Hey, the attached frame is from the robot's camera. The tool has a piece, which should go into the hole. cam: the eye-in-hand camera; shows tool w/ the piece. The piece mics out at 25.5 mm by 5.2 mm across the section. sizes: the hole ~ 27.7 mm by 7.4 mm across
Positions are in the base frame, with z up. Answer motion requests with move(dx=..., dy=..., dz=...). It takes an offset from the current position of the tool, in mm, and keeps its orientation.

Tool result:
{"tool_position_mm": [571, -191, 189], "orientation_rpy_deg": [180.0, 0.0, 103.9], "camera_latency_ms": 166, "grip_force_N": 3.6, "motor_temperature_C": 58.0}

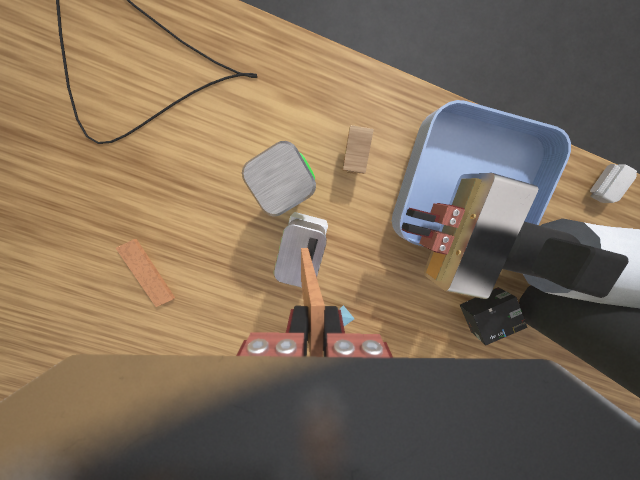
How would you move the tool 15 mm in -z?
move(dx=0, dy=0, dz=-15)
